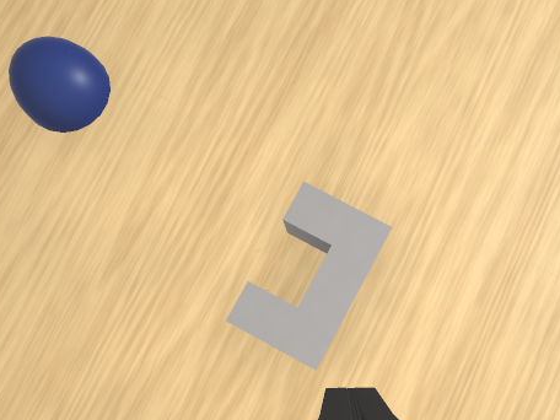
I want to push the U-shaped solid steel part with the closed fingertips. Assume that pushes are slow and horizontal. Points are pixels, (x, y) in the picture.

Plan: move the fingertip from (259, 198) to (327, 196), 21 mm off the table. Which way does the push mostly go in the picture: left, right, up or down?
right

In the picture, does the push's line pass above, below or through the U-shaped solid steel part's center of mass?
Above it

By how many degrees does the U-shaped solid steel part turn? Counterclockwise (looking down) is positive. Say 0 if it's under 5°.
-24
